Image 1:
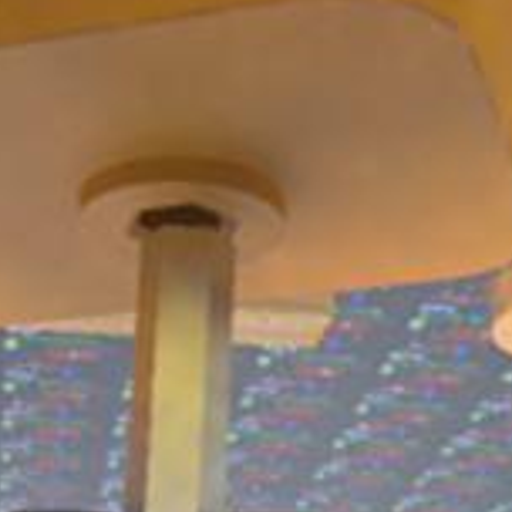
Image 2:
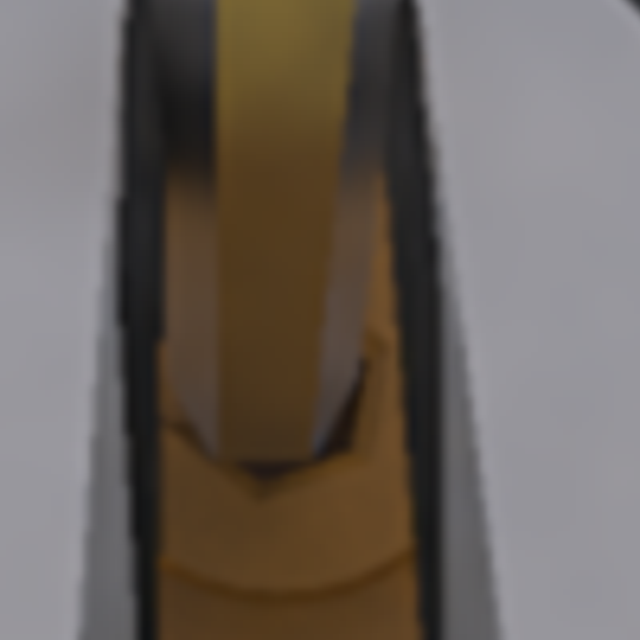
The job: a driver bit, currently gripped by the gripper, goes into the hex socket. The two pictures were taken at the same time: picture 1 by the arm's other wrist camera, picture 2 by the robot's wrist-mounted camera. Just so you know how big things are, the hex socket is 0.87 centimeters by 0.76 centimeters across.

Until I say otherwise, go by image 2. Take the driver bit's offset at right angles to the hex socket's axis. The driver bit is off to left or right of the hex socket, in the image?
Left

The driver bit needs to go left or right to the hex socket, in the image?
Right

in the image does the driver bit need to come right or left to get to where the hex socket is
right

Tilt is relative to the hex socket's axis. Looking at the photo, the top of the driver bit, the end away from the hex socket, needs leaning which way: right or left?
left

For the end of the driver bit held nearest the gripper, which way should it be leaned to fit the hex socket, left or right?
left

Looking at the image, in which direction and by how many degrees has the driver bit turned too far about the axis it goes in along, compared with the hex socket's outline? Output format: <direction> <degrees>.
clockwise 19
